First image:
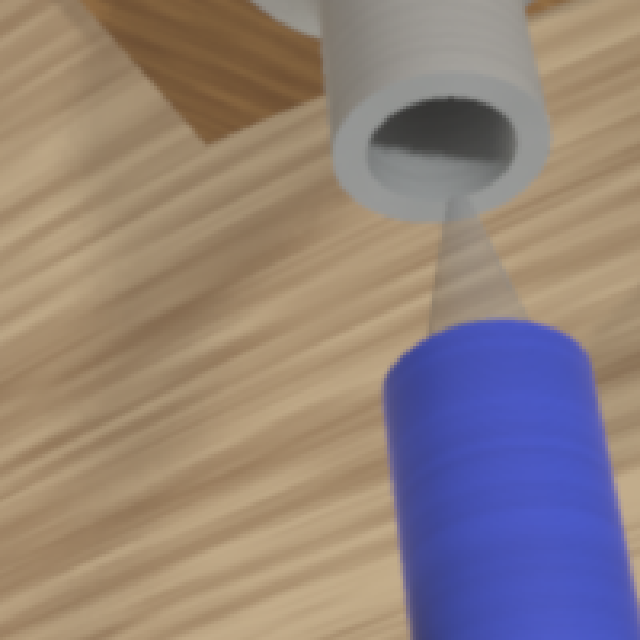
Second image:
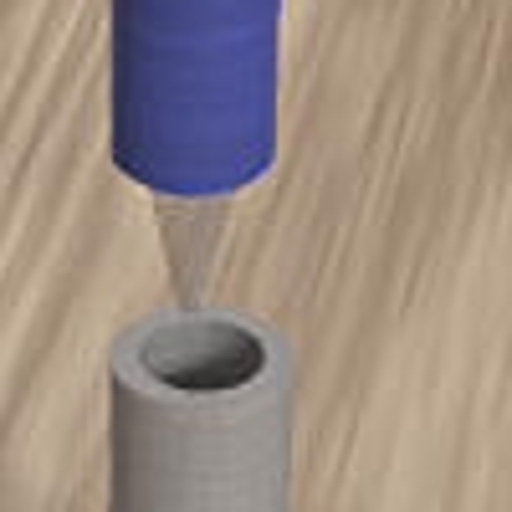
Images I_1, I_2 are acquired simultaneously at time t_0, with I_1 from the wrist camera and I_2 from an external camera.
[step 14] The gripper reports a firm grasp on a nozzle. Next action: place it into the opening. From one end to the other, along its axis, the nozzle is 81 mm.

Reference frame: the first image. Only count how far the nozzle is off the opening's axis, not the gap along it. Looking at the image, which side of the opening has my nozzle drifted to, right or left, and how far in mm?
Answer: Right, 1 mm
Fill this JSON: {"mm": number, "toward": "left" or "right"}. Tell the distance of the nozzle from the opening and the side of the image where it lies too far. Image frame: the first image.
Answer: {"mm": 1, "toward": "right"}
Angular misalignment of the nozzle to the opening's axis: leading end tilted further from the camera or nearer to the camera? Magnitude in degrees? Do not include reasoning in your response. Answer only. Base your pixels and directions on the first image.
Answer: 0°
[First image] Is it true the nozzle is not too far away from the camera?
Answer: No
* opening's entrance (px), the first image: (442, 150)
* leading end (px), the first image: (458, 204)
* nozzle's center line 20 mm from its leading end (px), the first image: (484, 368)
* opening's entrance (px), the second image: (202, 355)
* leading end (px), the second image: (189, 310)
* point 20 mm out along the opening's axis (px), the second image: (204, 210)
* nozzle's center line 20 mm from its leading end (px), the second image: (192, 163)
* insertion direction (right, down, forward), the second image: [0.02, 0.83, 0.55]
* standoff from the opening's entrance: 6 mm
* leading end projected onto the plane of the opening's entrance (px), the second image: (188, 354)
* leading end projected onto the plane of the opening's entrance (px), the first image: (451, 158)
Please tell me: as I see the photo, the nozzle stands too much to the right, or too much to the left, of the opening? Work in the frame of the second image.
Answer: Too much to the left
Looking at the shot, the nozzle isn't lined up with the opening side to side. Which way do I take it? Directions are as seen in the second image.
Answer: Right
